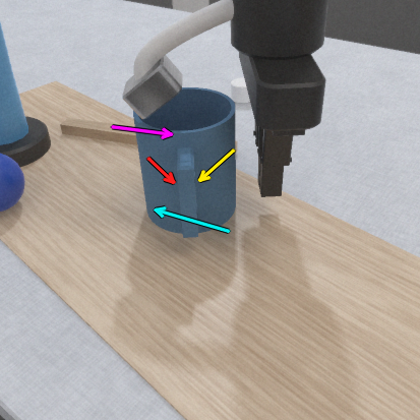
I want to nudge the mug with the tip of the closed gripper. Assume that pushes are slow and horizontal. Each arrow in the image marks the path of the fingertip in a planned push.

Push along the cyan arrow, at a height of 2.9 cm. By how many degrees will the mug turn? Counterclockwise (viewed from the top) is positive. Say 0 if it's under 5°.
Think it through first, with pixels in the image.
The push goes from (228, 231) to (155, 209).
In the image, it goes mostly left.
The center of mass is at (188, 170). Projected to the push's height, it's at (189, 182).
The push's line passes below the center of mass.
Pushing left, below the center of mass, turns it clockwise.
Answer: -48
